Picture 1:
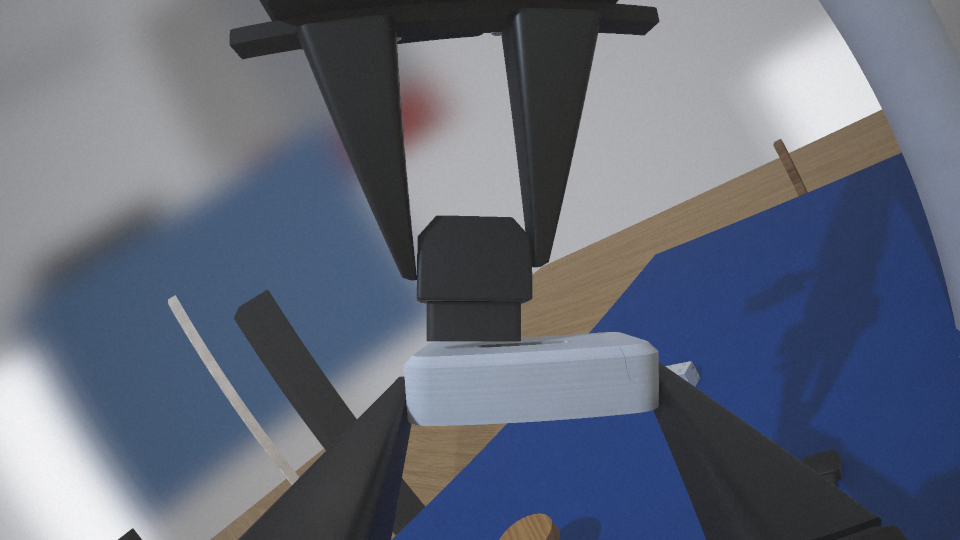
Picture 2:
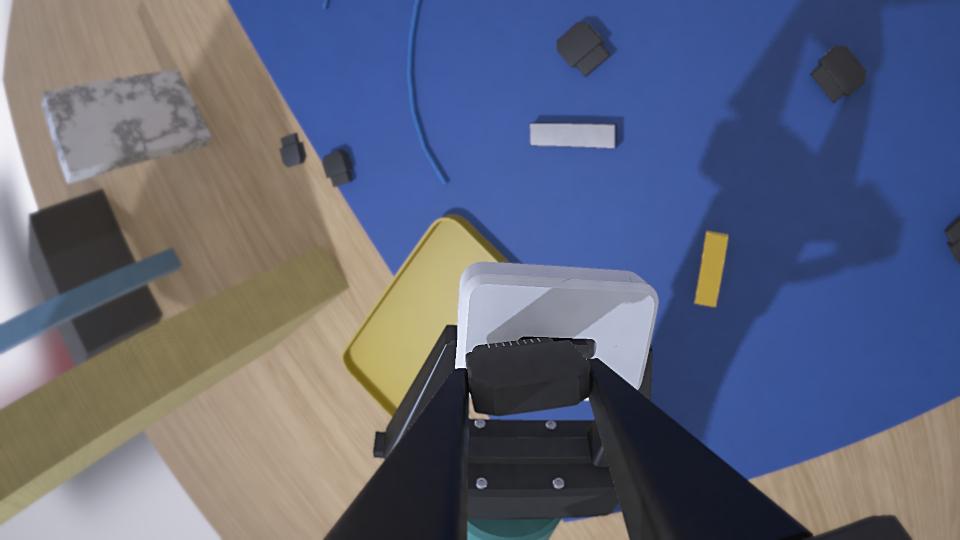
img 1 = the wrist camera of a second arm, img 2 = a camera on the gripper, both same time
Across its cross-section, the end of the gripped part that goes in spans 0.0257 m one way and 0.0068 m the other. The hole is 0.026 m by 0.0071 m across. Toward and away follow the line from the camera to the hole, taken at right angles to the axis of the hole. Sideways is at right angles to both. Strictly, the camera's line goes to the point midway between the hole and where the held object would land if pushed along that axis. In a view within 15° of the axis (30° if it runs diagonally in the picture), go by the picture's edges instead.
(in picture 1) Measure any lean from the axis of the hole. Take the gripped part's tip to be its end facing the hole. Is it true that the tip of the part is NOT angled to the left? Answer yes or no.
no

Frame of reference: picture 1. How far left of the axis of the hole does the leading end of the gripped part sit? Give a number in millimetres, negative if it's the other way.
14.0

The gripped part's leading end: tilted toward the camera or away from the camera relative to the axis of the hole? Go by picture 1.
Toward

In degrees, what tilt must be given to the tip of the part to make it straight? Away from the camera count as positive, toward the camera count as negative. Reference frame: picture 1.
+6°

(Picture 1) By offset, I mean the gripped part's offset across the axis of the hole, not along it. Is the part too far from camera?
No

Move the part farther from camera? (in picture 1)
Yes

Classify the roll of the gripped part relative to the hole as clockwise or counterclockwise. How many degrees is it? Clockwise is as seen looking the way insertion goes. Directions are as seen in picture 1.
9° counterclockwise

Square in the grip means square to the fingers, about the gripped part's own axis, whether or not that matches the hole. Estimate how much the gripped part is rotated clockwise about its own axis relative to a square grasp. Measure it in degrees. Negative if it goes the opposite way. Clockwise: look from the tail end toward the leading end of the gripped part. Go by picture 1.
-1

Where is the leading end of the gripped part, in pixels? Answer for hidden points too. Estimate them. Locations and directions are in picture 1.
(473, 341)

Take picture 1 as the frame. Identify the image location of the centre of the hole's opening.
(525, 343)

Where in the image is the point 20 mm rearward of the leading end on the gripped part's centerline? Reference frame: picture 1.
(473, 268)

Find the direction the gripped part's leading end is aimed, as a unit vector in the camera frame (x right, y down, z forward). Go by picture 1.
[0.00, 0.99, -0.13]

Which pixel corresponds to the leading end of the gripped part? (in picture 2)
(513, 351)

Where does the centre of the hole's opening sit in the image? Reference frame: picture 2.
(557, 348)

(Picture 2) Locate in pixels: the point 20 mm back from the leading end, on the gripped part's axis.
(526, 375)

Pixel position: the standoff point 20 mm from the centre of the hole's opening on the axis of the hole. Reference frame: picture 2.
(571, 378)

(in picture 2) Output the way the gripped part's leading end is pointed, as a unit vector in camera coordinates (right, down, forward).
[-0.11, -0.20, 0.97]

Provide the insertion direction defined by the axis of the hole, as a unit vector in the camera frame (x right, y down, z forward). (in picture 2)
[-0.06, -0.30, 0.95]

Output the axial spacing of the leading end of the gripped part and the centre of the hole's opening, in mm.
1.5

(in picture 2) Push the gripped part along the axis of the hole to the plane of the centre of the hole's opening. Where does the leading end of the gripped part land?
(512, 349)

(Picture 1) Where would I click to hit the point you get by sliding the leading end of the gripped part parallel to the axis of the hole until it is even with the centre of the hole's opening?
(474, 347)

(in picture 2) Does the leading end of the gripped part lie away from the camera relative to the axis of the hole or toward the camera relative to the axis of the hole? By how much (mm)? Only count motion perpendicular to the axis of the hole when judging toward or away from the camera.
5.1 mm toward

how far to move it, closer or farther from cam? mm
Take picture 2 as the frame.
farther, 5.1 mm
